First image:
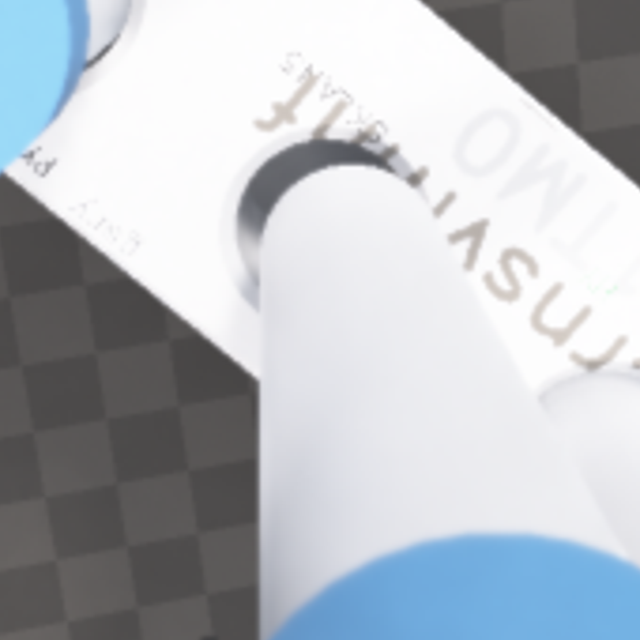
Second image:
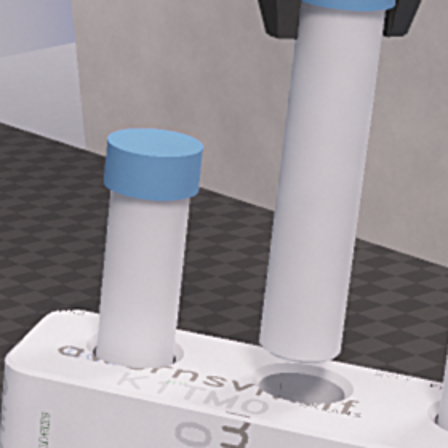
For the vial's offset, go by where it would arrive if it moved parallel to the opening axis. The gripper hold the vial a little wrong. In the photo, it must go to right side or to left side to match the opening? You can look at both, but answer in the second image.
Right side
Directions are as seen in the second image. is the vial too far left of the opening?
yes
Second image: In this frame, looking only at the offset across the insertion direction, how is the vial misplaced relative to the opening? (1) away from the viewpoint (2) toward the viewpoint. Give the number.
2
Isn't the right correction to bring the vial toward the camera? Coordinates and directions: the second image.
No
